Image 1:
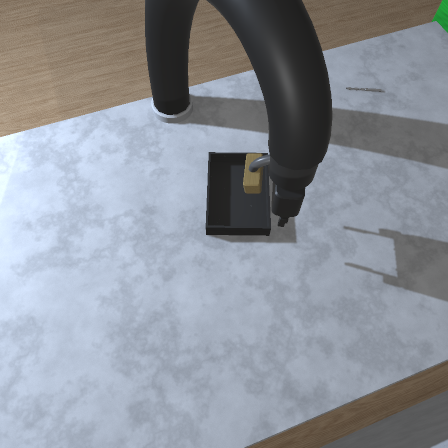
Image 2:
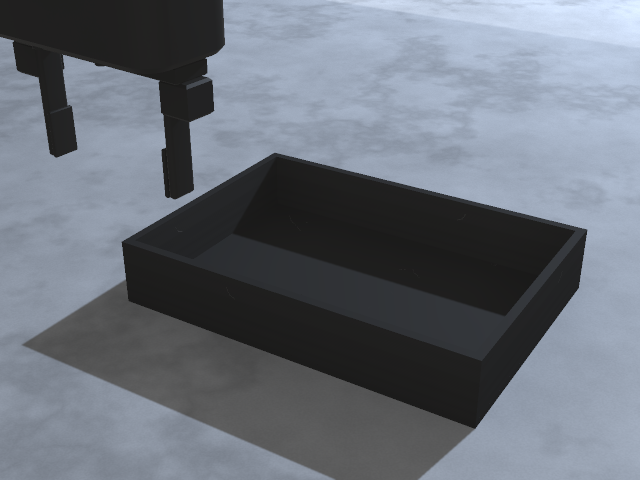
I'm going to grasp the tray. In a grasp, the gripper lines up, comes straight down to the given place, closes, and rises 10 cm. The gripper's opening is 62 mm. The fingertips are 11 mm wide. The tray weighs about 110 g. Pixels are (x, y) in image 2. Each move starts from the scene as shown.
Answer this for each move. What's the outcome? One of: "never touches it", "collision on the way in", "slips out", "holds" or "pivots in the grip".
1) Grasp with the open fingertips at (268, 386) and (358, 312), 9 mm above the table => holds
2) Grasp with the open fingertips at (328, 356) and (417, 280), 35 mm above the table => never touches it
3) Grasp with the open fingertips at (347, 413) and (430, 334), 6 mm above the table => holds
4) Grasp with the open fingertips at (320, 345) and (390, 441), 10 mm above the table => collision on the way in
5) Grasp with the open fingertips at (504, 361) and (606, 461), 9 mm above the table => collision on the way in
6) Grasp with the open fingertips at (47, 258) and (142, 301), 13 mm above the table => never touches it
